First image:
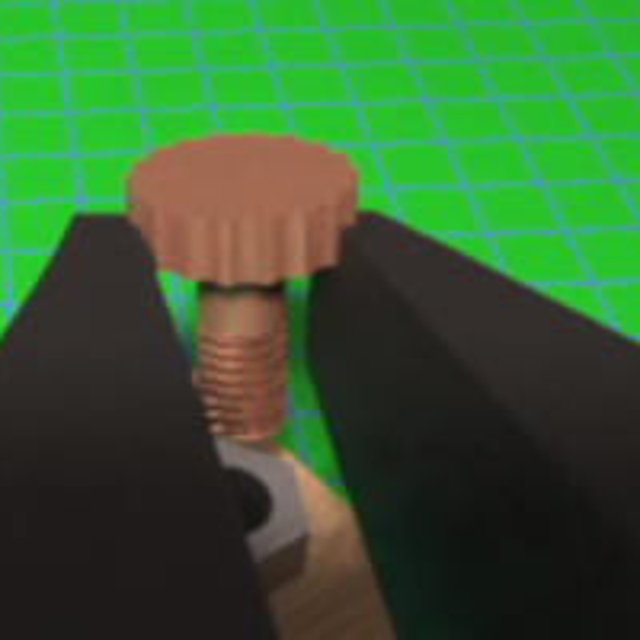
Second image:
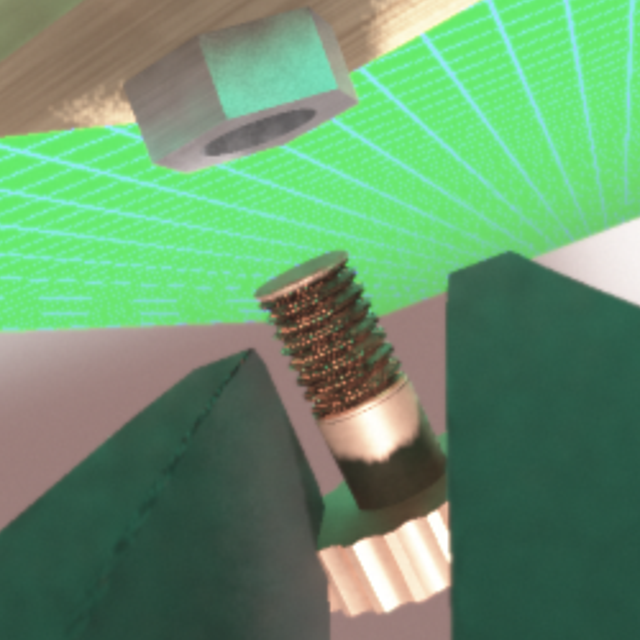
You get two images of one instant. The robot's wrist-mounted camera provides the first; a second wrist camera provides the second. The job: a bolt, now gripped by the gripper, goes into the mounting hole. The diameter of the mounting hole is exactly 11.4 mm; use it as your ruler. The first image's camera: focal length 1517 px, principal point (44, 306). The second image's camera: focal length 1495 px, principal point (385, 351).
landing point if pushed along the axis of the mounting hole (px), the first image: (232, 499)
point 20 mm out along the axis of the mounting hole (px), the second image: (333, 335)
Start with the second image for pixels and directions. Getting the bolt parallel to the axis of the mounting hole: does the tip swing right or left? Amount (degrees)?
right, 6°
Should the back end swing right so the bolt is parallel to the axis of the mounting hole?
no
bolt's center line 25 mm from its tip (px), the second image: (412, 504)
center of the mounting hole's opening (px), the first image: (224, 500)
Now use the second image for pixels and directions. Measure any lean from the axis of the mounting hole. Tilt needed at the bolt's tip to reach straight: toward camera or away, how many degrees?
Away, 13°
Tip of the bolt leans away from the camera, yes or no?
No
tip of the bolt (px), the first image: (242, 420)
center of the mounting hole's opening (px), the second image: (258, 133)
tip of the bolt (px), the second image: (299, 271)
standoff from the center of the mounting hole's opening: 13.3 mm
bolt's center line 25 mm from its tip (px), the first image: (240, 215)
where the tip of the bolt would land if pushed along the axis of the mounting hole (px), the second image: (249, 136)
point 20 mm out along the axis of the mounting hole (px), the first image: (239, 377)
